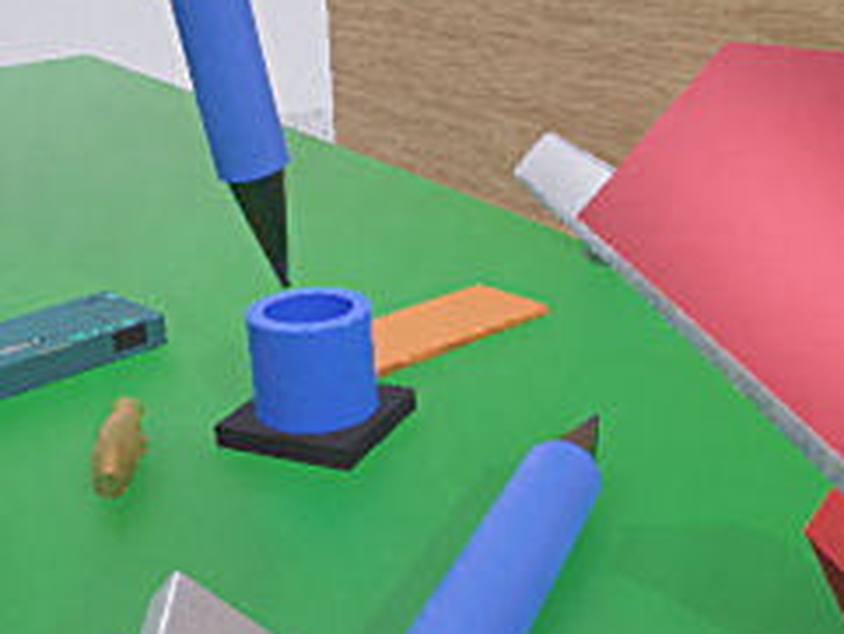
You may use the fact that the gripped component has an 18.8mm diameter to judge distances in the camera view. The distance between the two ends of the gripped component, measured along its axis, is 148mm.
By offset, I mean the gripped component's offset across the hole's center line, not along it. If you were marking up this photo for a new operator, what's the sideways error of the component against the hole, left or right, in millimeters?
Left, 5.3 mm
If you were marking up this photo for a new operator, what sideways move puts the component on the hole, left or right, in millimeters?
Right, 5.3 mm
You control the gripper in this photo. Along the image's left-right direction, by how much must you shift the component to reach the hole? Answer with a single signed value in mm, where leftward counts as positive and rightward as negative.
-5.3 mm
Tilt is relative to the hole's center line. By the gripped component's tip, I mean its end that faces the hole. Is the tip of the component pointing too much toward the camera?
No
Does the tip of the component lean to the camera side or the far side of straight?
It leans to the far side, by 7°.
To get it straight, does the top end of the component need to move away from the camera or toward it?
Away
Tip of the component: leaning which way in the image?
Right
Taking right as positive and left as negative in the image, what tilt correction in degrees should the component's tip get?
-10°
